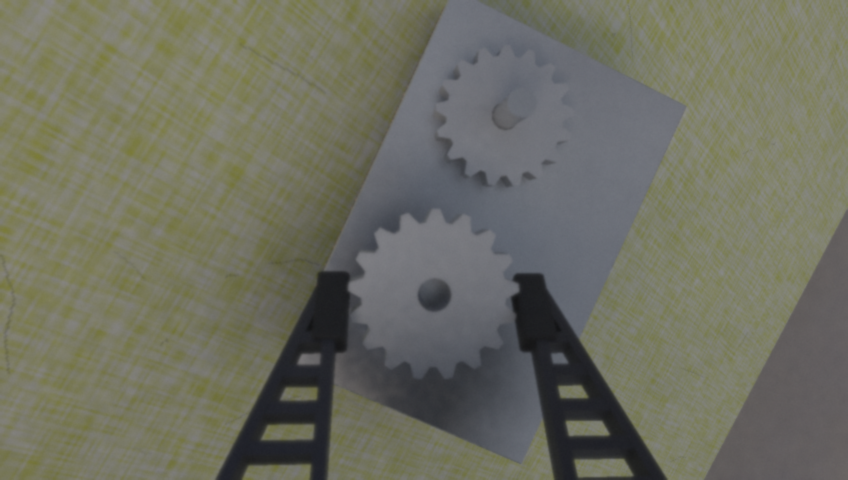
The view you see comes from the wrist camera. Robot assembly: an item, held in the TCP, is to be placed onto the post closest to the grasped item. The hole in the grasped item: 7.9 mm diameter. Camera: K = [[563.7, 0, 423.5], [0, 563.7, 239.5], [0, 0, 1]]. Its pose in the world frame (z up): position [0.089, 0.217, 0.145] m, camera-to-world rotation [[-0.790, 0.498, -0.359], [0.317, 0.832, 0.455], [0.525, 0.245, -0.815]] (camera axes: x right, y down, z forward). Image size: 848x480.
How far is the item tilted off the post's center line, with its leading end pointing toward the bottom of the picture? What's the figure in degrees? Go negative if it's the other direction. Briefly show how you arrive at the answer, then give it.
Leading end at (430, 290)
10 mm back along its center line: (434, 295)
If it were straight, that would be at (434, 295)
The difference has a component of 0.0 px toward the bottom of the picture
At about 4.28 px/mm, that's 0.0 / 4.28 = 0.0 mm
Its tail end leans asin(0.0 / 10) = 0° that way
=> 0
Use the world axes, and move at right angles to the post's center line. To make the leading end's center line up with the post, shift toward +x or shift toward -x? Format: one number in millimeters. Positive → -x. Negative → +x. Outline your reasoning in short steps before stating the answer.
Move to the right ≈ 1.3 mm, along [-0.82, 0.35, 0.46]
Move toward the bottom of the picture ≈ 0.5 mm, along [0.48, 0.85, 0.21]
x: 1.3 × -0.82 + 0.5 × 0.48 = -0.8 mm
=> 0.8
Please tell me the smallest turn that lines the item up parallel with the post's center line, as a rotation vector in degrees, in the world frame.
[0, 0, 0]
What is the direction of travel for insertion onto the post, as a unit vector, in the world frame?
[-0.31, 0.39, -0.86]
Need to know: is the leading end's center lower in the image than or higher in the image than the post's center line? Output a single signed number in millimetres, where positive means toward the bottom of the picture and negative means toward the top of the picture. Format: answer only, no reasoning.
-0.5
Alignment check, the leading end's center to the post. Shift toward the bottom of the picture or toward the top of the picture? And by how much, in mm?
0.5 mm down
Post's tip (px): (435, 291)
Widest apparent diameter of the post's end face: 30 px
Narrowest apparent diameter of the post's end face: 29 px
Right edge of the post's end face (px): (450, 291)
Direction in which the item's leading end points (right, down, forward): [-0.08, -0.04, 1.00]
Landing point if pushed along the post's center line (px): (430, 289)
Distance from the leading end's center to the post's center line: 1.4 mm
